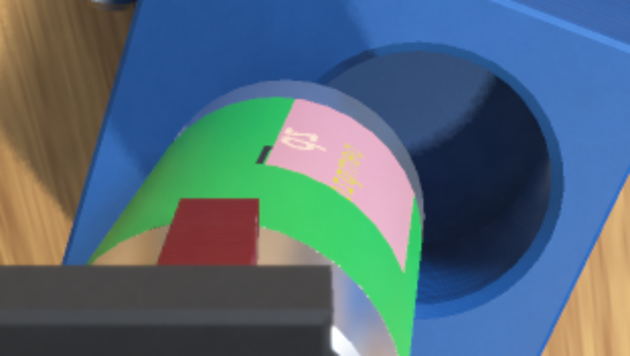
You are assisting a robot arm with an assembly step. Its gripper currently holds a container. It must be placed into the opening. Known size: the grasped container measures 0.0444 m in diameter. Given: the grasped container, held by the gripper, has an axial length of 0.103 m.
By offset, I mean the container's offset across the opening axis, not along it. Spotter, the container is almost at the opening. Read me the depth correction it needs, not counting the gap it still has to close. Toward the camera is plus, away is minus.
+4 mm

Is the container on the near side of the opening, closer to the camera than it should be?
No

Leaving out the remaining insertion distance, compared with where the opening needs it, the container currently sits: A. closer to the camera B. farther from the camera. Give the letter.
B

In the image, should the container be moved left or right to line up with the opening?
Right

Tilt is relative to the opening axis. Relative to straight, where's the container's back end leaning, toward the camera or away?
It's leaning toward the camera.

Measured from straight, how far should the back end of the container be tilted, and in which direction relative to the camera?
3°, away from the camera
